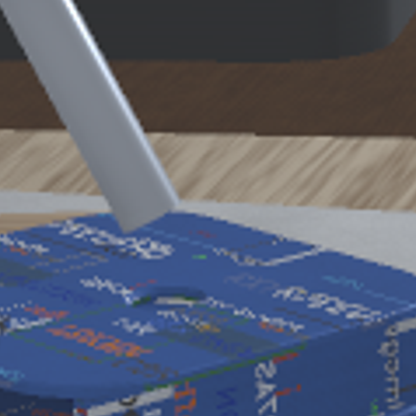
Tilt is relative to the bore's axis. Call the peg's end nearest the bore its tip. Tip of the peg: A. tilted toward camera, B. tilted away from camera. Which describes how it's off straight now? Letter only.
A
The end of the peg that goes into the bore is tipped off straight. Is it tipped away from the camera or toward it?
toward
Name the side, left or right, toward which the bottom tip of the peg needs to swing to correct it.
left
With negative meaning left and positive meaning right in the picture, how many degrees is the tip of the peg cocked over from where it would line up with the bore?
26°
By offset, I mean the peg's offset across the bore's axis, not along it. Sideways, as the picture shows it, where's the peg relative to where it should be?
Too far left
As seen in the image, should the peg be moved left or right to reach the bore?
Right
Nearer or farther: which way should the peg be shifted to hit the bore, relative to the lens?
Farther
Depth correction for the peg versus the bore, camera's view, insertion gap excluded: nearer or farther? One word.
farther
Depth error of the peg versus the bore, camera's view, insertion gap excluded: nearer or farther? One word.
nearer
